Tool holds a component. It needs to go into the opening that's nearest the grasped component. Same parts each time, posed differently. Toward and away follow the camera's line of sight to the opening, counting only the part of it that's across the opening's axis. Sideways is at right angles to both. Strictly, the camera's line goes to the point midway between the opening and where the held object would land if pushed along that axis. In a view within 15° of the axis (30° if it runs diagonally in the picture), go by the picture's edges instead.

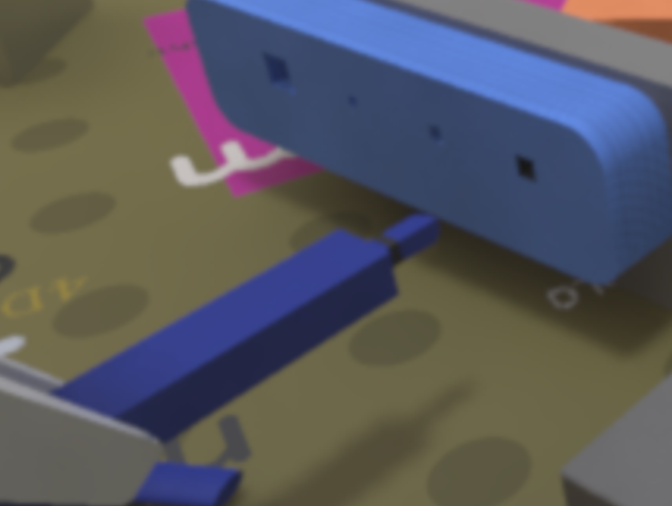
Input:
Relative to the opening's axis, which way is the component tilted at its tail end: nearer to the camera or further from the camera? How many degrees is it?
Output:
0°
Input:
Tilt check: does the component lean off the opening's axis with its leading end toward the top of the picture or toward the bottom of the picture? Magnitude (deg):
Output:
0°

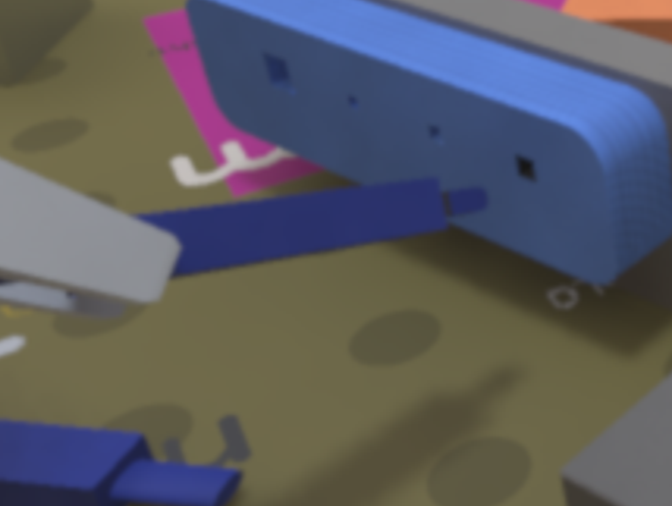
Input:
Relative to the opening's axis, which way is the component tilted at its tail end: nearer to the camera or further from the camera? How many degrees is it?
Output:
Nearer, 11°
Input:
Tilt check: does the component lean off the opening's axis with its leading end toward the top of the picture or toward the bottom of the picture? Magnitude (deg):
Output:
Down, 18°

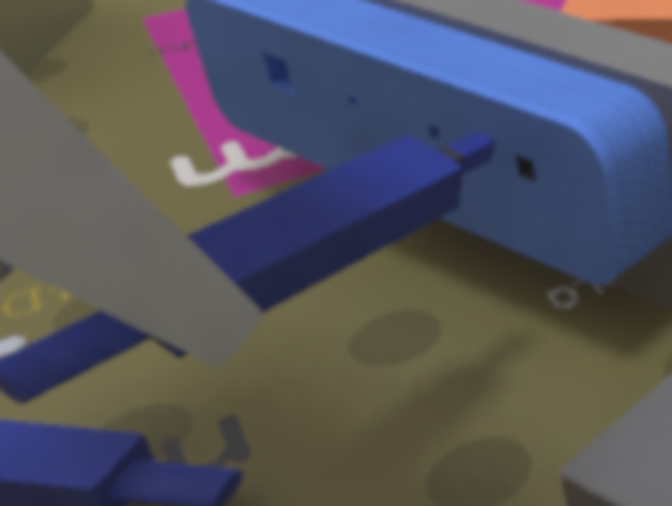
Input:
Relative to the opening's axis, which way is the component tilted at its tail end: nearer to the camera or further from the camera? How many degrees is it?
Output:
Nearer, 7°
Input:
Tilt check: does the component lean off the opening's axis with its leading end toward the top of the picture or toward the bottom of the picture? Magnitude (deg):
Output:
Down, 2°
